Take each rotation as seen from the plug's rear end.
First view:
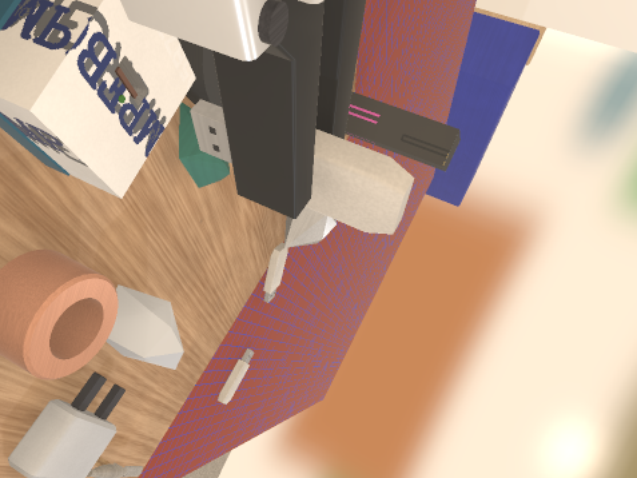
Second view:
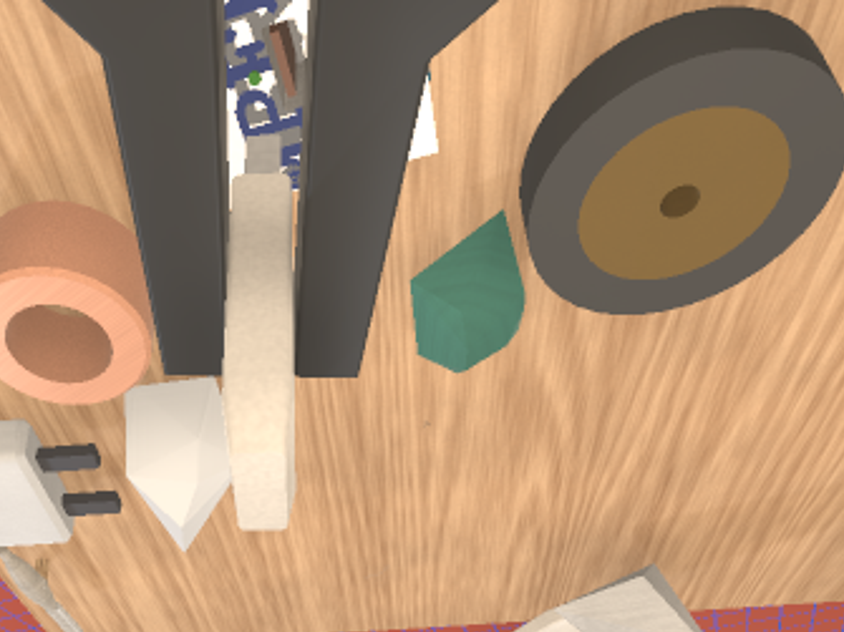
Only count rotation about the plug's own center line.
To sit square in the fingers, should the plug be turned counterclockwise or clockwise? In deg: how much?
clockwise, 3 degrees
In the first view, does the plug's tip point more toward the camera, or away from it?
away
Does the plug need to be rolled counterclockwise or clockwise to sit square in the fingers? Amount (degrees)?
clockwise, 3 degrees
